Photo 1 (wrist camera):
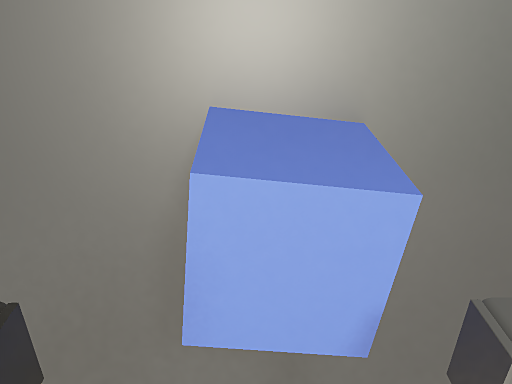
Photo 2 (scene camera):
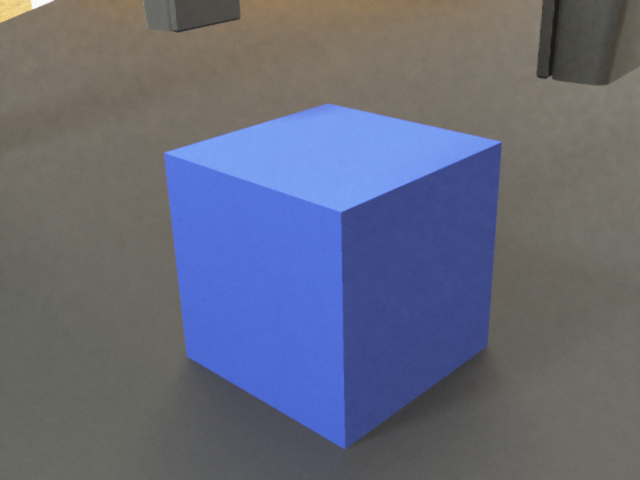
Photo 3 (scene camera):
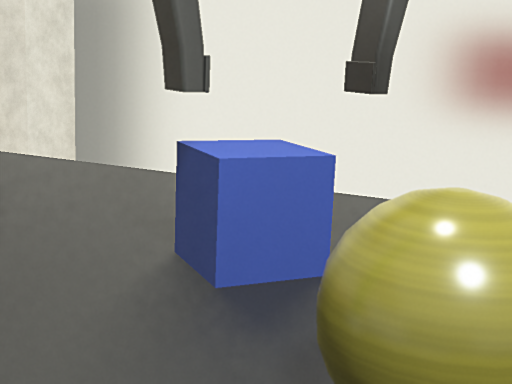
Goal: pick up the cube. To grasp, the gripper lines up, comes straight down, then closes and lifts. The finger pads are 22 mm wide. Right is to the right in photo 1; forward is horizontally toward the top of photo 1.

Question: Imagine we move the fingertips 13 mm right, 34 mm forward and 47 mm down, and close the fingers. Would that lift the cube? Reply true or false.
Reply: false

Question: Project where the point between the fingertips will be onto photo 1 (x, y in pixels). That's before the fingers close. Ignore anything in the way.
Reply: [293, 114]

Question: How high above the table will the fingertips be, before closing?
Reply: 37 mm

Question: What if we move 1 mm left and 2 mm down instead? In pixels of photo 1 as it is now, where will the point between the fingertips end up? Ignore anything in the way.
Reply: [240, 331]

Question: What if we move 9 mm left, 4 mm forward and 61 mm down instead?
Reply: [220, 191]

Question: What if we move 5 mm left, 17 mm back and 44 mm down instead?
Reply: [231, 272]

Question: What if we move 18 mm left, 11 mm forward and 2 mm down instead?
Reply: [156, 296]

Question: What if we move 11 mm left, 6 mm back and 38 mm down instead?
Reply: [212, 256]

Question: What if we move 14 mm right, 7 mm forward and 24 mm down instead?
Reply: [300, 244]
